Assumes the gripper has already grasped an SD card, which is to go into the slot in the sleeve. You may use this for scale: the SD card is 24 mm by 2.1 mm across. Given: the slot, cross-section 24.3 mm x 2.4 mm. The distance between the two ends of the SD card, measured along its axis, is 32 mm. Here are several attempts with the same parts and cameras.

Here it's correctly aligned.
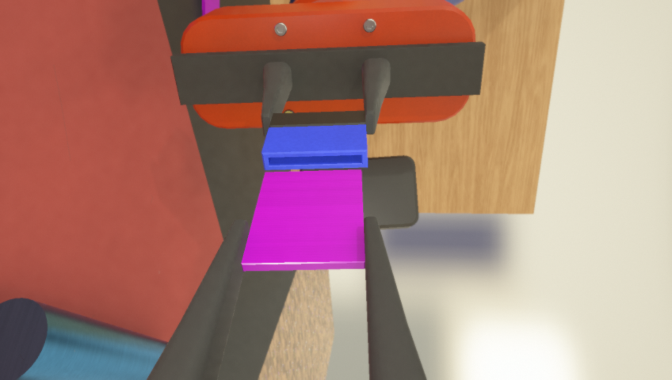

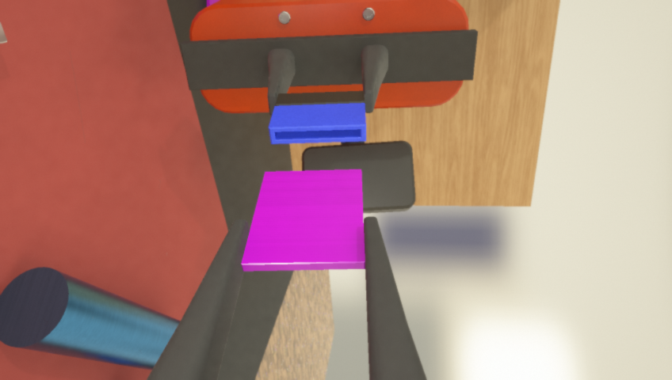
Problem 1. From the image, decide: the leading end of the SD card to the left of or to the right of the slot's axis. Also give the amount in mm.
0.0 mm

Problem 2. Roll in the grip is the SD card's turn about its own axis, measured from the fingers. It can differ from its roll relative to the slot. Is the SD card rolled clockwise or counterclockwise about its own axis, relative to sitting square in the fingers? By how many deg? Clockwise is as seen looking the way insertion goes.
0°

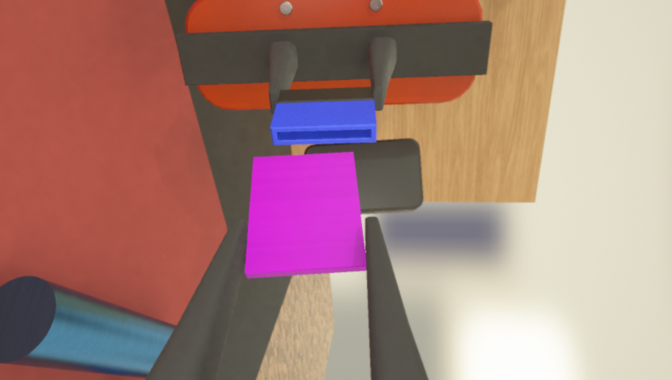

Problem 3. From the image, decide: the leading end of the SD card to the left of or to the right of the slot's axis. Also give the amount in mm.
4.3 mm left

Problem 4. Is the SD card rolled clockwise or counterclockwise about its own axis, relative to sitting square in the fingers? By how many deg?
2° clockwise

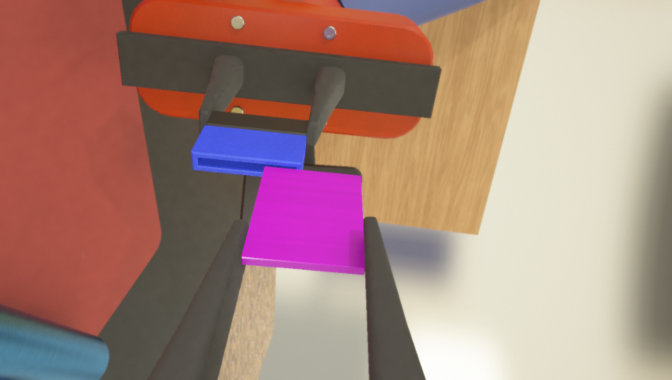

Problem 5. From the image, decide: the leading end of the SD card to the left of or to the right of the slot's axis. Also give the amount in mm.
16.3 mm right

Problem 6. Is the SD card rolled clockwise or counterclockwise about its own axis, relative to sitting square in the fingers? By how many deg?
9° clockwise

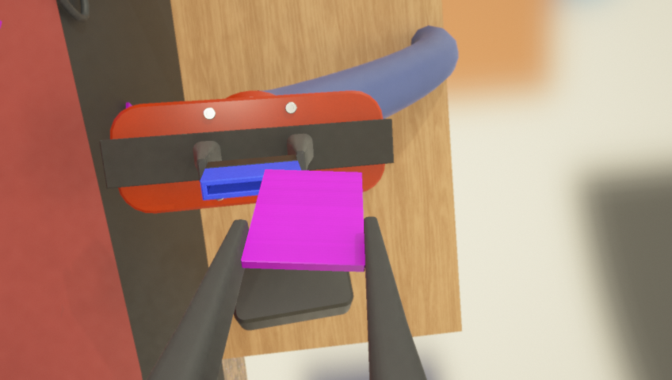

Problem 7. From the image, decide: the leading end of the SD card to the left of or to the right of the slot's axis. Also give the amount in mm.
16.0 mm right

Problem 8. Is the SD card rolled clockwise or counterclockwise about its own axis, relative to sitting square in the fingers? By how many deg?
4° clockwise

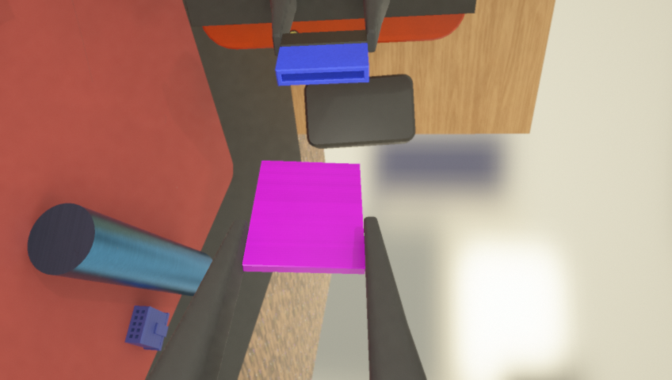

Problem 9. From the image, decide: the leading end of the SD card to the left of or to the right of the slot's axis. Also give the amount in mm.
1.4 mm left

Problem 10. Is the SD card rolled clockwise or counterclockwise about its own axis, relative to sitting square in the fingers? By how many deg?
5° clockwise

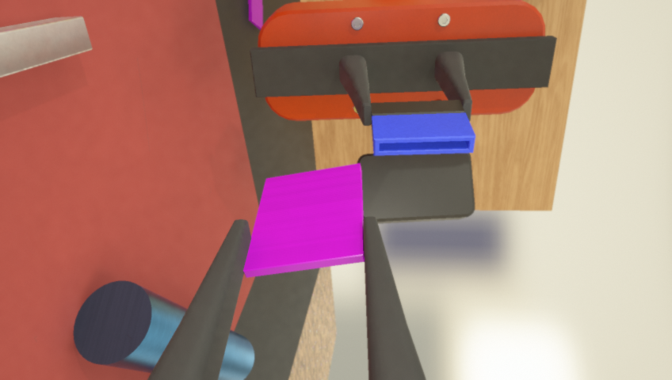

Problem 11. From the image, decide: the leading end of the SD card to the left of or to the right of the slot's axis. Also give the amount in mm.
29.2 mm left

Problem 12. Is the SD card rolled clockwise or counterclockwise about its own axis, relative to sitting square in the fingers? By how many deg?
9° counterclockwise

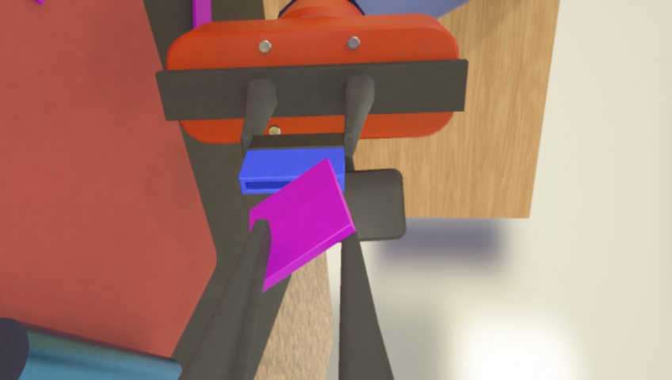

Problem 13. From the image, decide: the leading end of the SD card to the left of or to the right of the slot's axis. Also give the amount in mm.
0.3 mm left

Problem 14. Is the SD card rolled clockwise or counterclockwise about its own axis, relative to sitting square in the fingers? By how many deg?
31° counterclockwise
